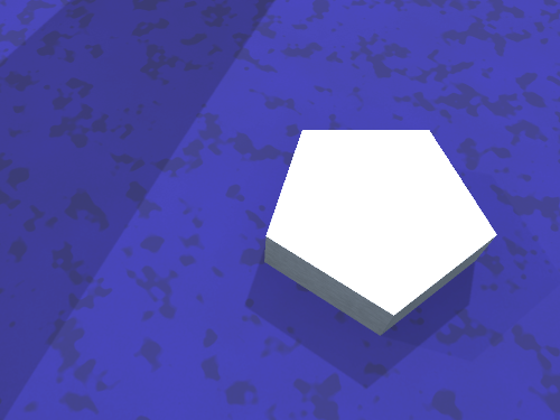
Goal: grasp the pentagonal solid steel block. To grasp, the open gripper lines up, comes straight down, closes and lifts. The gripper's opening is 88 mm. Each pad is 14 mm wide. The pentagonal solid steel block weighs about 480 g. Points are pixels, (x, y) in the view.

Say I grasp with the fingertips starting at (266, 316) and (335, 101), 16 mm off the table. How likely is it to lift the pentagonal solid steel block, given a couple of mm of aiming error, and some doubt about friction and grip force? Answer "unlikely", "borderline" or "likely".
borderline
